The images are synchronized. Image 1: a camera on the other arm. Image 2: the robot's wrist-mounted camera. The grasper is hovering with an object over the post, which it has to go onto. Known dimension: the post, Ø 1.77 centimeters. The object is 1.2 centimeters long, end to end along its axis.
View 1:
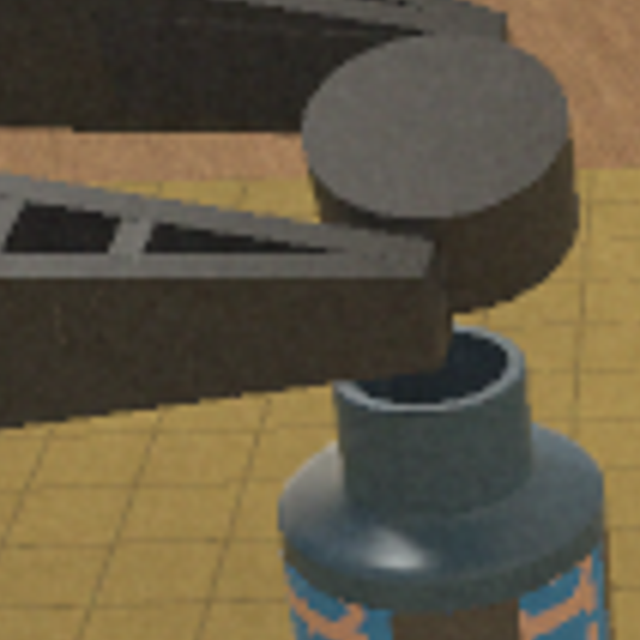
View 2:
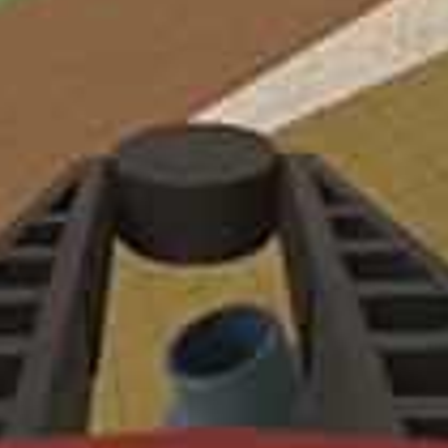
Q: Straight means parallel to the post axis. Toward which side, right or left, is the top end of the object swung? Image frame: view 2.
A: right
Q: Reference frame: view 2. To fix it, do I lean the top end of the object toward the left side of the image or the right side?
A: Left side
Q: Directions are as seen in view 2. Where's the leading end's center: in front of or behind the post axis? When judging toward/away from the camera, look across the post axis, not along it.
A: Behind
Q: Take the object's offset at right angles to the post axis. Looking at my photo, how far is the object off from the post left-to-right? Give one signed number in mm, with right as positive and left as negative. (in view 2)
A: +4 mm
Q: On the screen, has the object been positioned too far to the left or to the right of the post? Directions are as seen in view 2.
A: It has been positioned too far to the right.
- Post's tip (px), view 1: (428, 366)
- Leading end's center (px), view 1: (452, 223)
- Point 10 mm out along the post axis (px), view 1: (418, 265)
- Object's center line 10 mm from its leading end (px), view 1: (438, 137)
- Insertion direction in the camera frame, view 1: [0.02, 0.85, 0.52]
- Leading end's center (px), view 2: (196, 229)
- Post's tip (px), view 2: (219, 341)
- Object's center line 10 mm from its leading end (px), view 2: (194, 162)
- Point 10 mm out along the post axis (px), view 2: (193, 285)
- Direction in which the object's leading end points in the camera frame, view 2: [0.05, 0.91, 0.40]
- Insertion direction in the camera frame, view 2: [0.40, 0.83, 0.40]
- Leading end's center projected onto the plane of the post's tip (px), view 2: (236, 317)
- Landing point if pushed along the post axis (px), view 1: (467, 383)
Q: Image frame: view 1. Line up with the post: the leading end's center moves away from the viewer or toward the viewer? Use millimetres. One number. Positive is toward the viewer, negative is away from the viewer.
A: -4
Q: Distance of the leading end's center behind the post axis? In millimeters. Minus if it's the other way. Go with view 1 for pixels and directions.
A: -4
